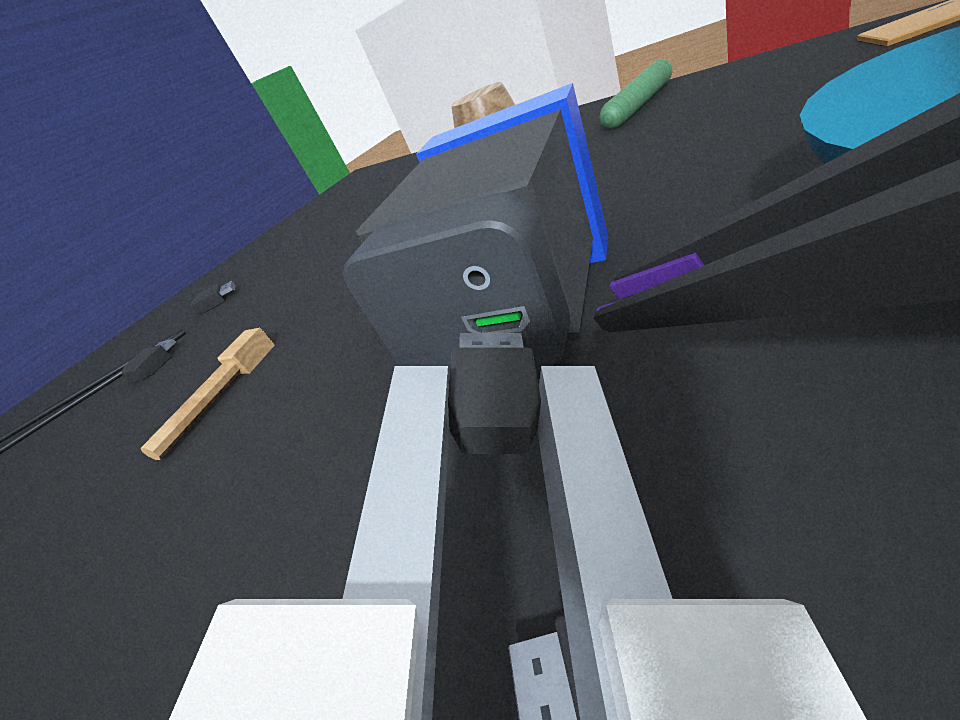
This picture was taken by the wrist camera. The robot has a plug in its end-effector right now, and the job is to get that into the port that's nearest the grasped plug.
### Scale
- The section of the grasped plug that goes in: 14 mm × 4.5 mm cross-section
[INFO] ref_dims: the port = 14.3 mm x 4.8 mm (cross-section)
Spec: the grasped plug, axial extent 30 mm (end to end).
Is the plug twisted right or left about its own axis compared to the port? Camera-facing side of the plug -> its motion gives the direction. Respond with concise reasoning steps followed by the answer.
Across its tip, its midline runs from (460, 340) to (520, 340)
Matched to the port, that would run from (462, 349) to (519, 330)
So it's rolled about 22° right
Answer: right
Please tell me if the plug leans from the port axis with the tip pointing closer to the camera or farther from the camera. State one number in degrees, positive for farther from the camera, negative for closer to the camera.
+10
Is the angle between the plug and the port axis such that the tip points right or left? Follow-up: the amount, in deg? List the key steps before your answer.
Tip at (490, 340)
30 mm back along its center line: (495, 439)
If it were straight, that would be at (452, 445)
The difference has a component of 37.6 px right
At about 5.53 px/mm, that's 37.6 / 5.53 = 6.8 mm
Its back end leans asin(6.8 / 30) = 13° that way, so its tip points left
Answer: left, 13°
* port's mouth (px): (496, 322)
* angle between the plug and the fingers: 0°
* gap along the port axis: 6.4 mm
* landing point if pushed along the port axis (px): (496, 322)
